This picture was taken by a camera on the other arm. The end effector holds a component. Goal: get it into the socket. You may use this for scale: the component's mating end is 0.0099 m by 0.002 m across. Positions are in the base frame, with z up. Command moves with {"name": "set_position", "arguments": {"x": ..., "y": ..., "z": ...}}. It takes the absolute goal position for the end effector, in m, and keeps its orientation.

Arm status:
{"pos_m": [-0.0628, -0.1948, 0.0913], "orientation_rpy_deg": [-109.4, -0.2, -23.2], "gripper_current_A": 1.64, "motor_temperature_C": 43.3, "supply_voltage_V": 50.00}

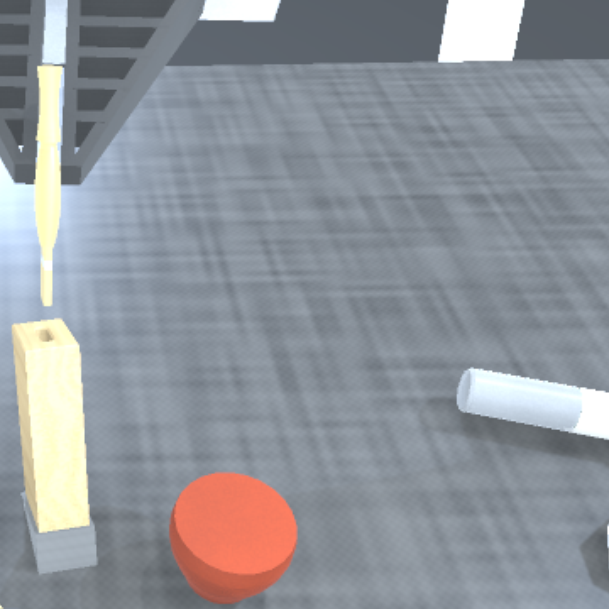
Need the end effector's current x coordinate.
-0.0628 m
